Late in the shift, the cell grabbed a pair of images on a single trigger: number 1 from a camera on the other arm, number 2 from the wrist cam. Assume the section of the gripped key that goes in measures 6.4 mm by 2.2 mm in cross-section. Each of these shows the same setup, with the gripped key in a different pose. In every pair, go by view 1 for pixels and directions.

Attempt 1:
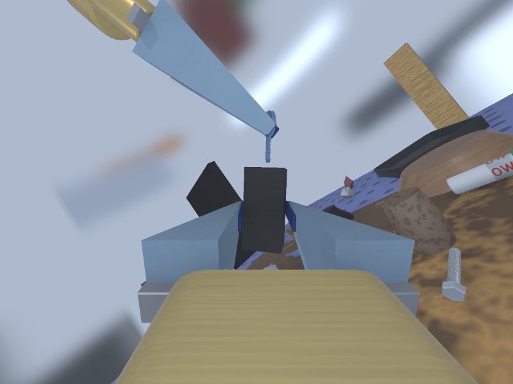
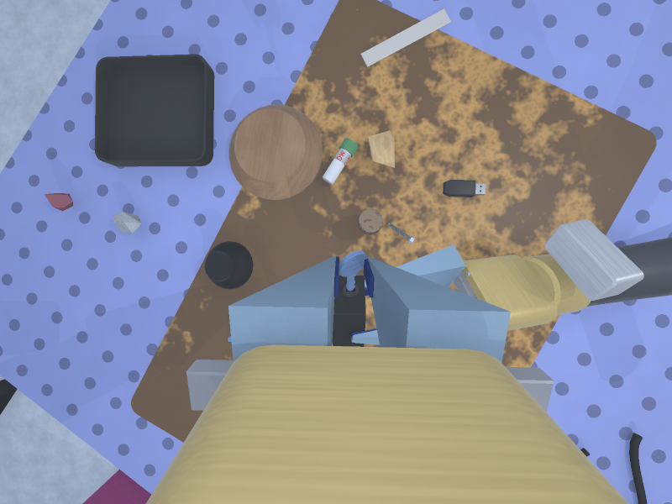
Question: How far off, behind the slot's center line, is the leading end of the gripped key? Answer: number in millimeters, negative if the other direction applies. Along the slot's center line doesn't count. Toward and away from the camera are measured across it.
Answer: 0.3
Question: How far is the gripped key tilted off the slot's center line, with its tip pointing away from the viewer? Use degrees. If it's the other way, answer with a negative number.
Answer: 3
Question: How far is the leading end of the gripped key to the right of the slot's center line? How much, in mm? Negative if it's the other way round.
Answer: -2.3
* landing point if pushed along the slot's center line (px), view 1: (267, 167)
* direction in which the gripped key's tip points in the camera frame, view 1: [-0.03, 0.99, 0.13]

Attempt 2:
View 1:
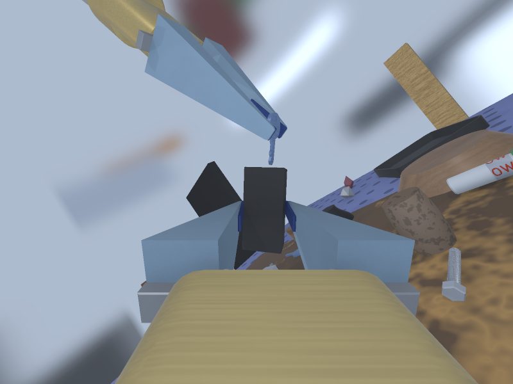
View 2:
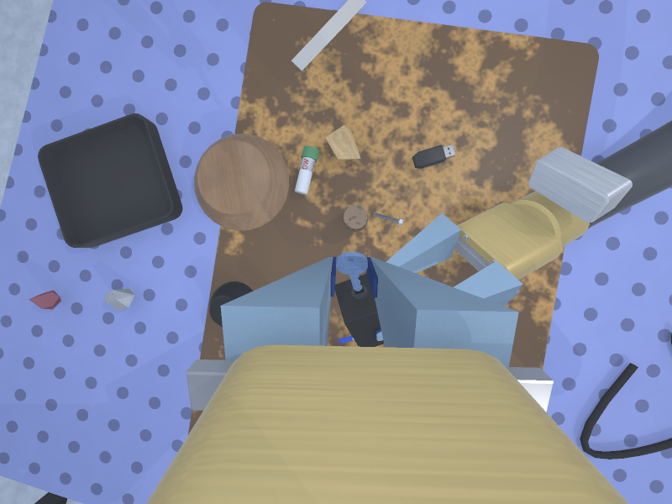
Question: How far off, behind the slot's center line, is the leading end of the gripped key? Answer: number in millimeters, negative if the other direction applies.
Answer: 0.3
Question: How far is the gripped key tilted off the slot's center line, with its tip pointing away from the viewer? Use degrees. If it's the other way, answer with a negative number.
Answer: 4
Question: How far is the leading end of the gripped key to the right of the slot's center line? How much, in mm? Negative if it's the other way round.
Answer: 0.1
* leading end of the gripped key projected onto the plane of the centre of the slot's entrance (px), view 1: (270, 167)
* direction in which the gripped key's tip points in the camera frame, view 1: [-0.07, 0.99, 0.15]

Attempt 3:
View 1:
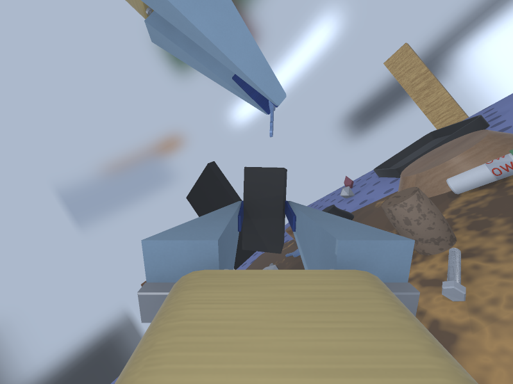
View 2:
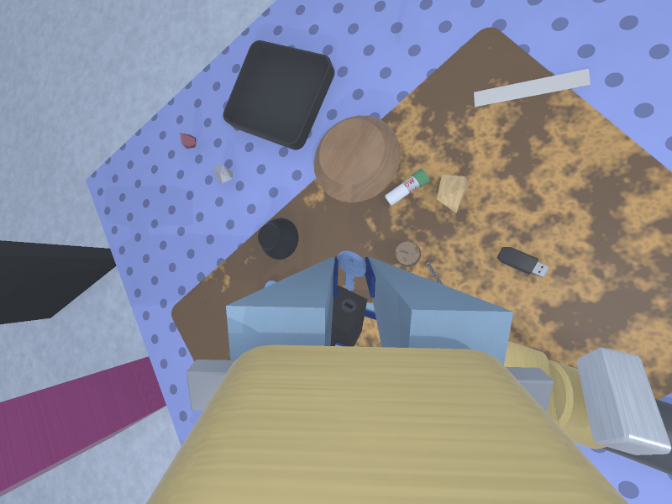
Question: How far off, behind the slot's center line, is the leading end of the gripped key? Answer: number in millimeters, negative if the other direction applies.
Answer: -0.1
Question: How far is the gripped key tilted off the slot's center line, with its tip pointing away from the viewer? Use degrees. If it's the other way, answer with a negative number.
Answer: 0
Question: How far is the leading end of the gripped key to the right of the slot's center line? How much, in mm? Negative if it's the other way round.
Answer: -0.1
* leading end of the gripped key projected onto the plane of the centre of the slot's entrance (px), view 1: (270, 167)
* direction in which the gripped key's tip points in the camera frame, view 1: [-0.03, 1.00, 0.07]

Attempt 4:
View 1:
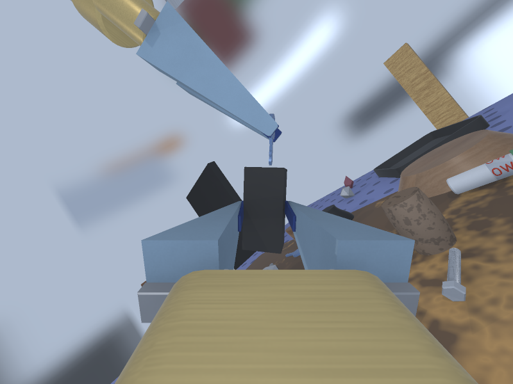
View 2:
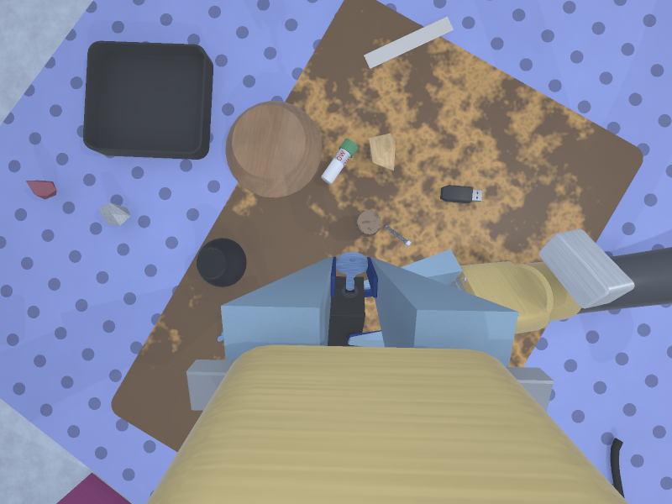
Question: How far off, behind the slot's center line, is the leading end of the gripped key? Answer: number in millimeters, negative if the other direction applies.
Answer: 0.0
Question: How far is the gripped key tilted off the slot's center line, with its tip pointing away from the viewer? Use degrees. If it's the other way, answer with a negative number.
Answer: 0
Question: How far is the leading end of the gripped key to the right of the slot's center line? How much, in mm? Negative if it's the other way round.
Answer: 0.0
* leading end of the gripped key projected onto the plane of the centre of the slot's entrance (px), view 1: (270, 167)
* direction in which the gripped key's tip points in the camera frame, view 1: [-0.03, 1.00, 0.07]

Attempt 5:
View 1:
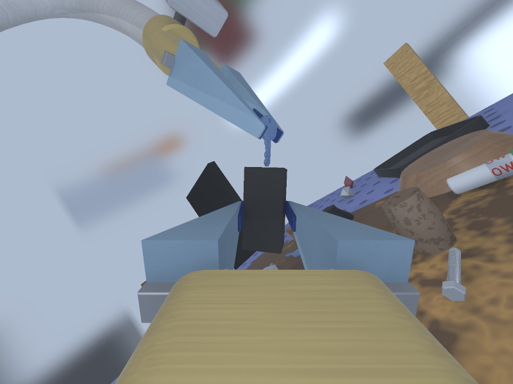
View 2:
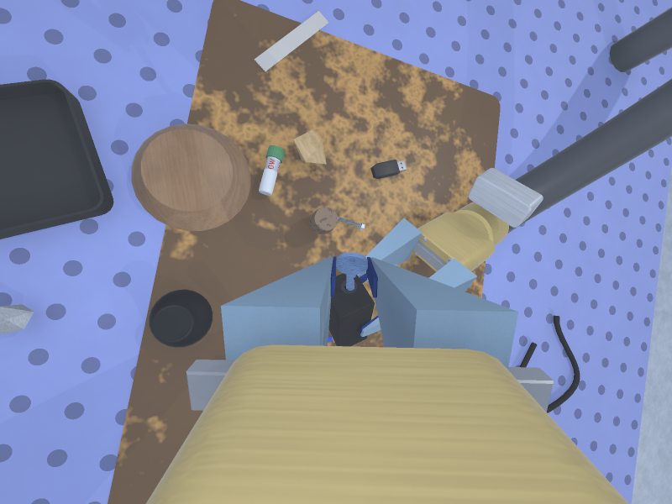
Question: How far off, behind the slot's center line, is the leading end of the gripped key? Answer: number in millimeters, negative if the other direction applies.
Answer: 1.1
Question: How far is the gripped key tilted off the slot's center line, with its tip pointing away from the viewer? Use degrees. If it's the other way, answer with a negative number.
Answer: 0
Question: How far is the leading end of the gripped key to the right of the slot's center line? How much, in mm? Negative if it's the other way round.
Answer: -3.1
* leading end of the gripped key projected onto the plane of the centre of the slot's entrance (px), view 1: (266, 167)
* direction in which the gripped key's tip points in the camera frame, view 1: [-0.03, 1.00, 0.07]

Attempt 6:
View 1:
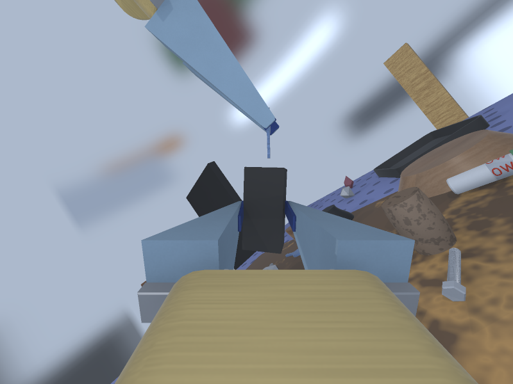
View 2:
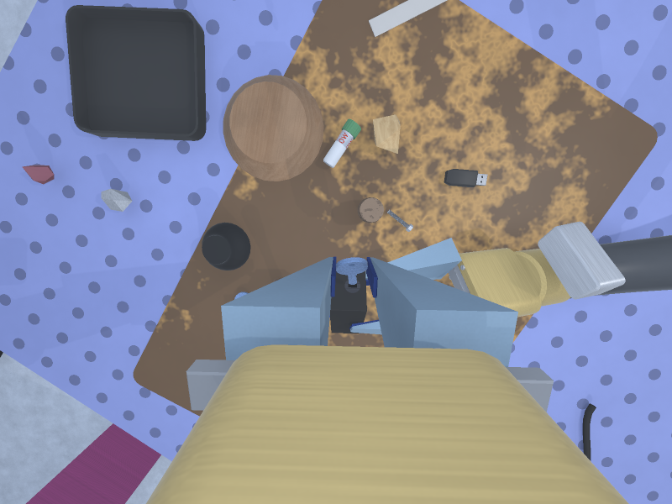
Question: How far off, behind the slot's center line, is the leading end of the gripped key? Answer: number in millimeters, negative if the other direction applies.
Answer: 0.3
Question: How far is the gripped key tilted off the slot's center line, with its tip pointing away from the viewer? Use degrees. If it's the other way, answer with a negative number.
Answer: -5
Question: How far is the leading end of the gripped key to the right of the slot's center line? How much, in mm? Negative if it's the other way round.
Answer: -1.5
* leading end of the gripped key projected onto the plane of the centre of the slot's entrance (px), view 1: (268, 167)
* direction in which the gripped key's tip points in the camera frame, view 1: [0.02, 1.00, -0.01]
